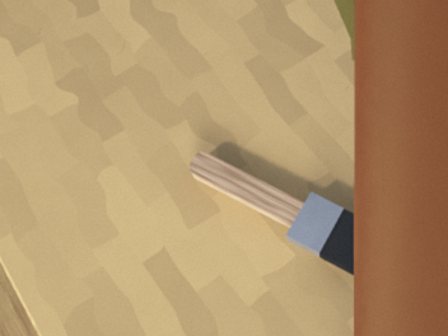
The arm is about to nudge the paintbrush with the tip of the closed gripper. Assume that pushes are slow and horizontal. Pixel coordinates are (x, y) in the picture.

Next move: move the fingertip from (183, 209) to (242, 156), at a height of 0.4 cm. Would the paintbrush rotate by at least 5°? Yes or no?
Yes
